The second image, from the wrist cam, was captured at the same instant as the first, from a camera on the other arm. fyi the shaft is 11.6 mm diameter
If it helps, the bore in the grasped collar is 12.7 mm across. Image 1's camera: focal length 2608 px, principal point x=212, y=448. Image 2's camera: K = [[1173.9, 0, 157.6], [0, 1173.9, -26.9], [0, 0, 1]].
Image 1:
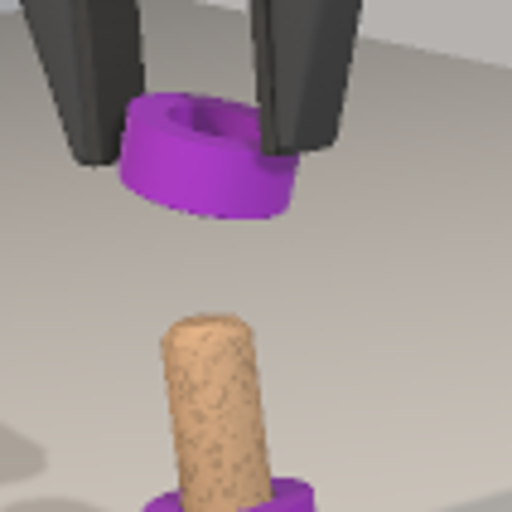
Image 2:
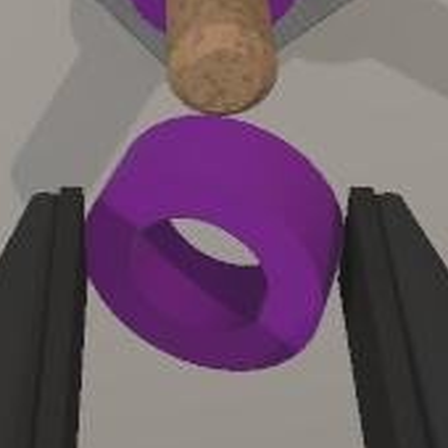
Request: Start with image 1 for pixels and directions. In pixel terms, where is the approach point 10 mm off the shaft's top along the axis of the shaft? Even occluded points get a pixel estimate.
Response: x=194, y=240
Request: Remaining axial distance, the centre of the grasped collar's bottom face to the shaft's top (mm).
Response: 16 mm
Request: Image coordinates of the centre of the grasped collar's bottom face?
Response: x=203, y=189
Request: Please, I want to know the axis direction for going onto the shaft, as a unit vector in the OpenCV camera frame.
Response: [0.13, 0.97, 0.22]
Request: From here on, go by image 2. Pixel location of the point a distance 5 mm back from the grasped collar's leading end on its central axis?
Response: x=211, y=247
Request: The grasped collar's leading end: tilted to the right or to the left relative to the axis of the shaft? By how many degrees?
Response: Right, 20°
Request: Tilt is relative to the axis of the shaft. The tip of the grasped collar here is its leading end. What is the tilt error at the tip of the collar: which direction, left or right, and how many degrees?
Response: Right, 20°
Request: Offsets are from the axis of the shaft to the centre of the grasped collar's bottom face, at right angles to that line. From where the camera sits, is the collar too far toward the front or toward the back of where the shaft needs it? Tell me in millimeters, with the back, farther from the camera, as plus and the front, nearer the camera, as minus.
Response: +3 mm
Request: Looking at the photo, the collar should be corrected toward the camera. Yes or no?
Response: Yes
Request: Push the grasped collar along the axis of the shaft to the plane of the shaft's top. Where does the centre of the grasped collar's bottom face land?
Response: x=220, y=108
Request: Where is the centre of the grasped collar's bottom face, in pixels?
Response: x=228, y=211
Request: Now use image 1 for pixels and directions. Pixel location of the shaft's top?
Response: x=204, y=320
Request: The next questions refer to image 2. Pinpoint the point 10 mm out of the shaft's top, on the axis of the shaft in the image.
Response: x=228, y=143
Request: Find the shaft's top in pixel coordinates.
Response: x=223, y=81
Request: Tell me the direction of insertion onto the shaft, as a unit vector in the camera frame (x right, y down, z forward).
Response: [0.00, -0.50, 0.86]
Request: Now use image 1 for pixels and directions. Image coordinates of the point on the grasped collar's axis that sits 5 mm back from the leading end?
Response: x=210, y=151
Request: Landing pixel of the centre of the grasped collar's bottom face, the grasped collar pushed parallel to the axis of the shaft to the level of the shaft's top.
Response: x=219, y=314
